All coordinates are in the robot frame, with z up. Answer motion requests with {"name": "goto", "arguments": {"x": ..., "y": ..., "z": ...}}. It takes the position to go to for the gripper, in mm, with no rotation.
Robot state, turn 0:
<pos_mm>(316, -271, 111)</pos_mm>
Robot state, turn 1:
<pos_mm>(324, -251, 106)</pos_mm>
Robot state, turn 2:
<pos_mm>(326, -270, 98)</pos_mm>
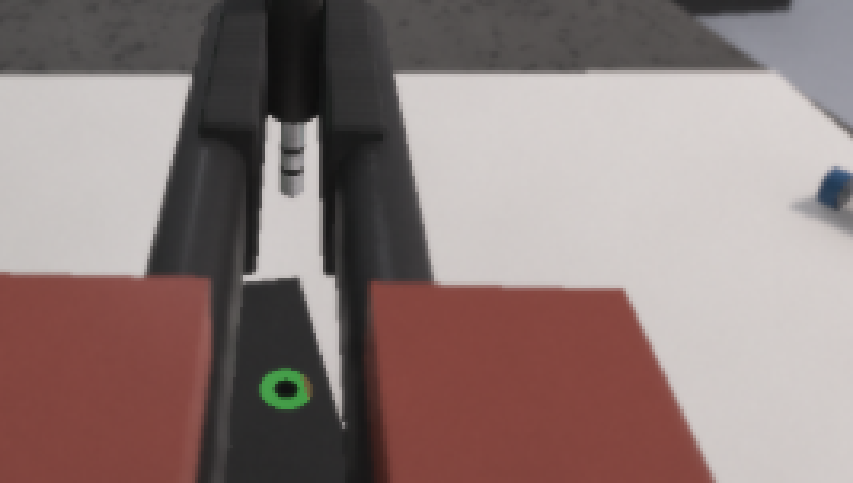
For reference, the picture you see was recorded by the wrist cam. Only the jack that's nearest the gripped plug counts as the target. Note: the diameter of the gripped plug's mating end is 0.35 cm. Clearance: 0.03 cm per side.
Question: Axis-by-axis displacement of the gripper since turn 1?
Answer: (2, -19, -8)

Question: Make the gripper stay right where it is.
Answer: {"name": "goto", "arguments": {"x": 326, "y": -270, "z": 98}}
